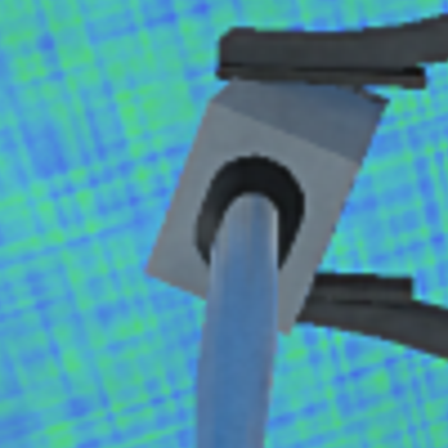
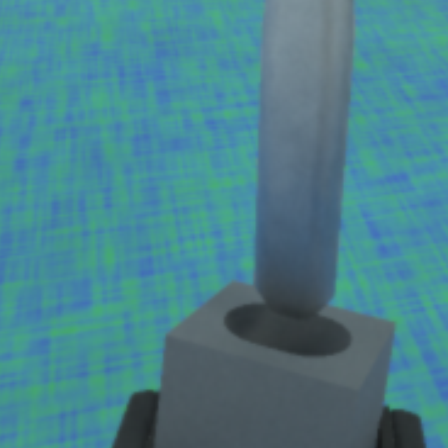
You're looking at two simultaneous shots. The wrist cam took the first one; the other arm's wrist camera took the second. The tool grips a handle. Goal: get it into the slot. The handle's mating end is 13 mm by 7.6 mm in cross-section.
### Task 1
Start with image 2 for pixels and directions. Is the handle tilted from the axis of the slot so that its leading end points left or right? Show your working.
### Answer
Leading end at (292, 308)
30 mm back along its center line: (302, 129)
If it were straight, that would be at (317, 119)
The difference has a component of 13.2 px left
At about 6.91 px/mm, that's 13.2 / 6.91 = 1.9 mm
Its back end leans asin(1.9 / 30) = 4° that way, so its leading end points right
Answer: Right

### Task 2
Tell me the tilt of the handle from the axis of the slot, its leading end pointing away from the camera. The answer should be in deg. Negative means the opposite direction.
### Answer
11
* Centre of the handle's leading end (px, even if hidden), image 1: (245, 224)
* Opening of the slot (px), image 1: (249, 219)
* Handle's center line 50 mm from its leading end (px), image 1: (233, 396)
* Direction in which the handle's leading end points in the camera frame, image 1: [-0.02, -0.27, 0.96]
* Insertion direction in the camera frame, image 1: [0.16, -0.19, 0.97]
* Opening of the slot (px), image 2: (287, 328)
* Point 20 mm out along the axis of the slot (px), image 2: (303, 205)
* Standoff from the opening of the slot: 3.4 mm
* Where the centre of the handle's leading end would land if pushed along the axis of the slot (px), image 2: (290, 328)
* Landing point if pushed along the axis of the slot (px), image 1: (250, 217)

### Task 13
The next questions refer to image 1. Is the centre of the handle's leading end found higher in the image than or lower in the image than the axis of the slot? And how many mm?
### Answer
Higher, 0.4 mm

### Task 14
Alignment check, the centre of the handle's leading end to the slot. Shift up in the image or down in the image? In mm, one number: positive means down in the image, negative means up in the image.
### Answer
0.4

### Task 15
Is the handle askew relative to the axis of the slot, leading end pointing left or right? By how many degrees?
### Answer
Left, 10 degrees

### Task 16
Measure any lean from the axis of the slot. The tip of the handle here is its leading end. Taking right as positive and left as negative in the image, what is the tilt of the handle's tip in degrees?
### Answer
-10°
